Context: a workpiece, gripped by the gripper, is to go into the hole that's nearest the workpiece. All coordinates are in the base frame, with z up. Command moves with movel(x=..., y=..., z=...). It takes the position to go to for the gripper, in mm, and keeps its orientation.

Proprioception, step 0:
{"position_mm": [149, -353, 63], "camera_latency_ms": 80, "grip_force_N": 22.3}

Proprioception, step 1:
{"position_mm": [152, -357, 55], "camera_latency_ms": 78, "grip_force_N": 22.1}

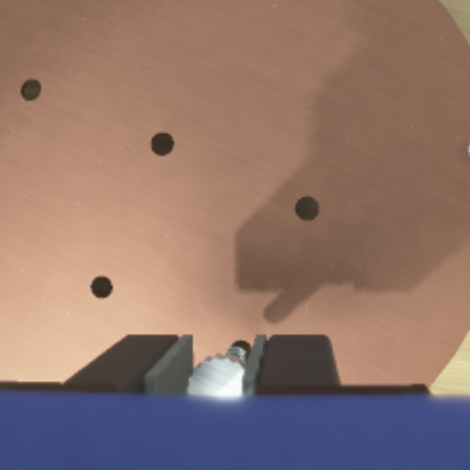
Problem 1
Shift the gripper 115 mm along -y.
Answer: movel(x=152, y=-472, z=55)
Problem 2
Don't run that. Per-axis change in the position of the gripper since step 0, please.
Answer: [3, -4, -8]
